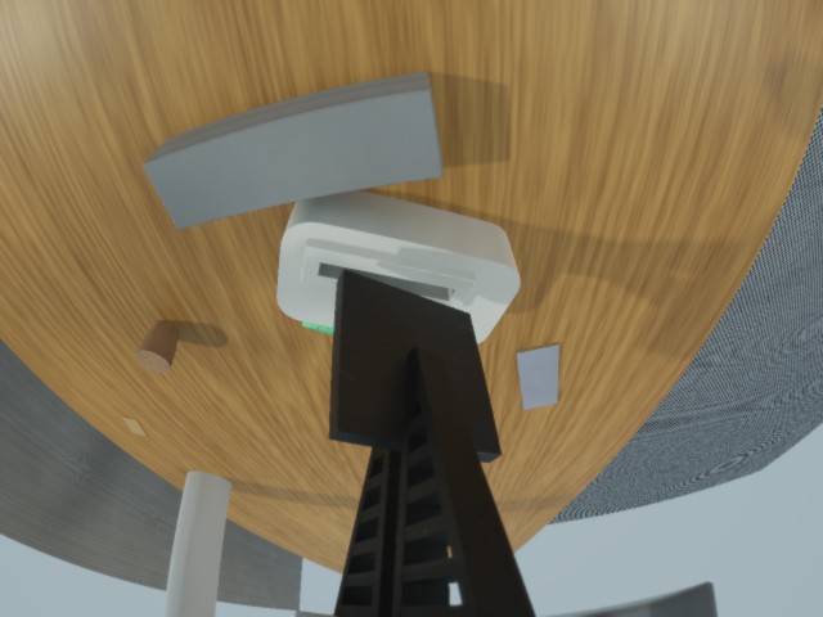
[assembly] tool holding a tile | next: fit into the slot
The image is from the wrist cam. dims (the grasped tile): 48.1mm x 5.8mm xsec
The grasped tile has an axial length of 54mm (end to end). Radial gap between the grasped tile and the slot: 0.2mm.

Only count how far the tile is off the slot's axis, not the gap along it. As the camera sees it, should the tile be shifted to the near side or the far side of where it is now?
the far side

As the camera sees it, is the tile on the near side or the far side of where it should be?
the near side

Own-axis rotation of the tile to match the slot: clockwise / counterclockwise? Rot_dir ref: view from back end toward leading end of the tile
counterclockwise

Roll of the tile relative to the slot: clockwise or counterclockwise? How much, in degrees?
clockwise, 13.1 degrees

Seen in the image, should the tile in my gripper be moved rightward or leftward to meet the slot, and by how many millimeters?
Leftward, 7 mm

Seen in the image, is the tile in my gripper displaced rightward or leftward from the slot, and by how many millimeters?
Rightward, 7 mm

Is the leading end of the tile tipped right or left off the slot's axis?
left

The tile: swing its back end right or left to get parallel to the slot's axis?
left
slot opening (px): (387, 282)
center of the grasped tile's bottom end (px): (407, 297)
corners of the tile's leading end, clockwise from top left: (343, 268), (469, 312), (460, 322), (336, 281)
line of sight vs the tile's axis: 45.0 degrees

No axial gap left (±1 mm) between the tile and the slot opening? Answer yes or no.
no
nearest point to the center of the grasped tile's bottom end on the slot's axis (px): (386, 299)
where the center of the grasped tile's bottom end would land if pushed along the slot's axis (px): (406, 280)
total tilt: 3.8 degrees
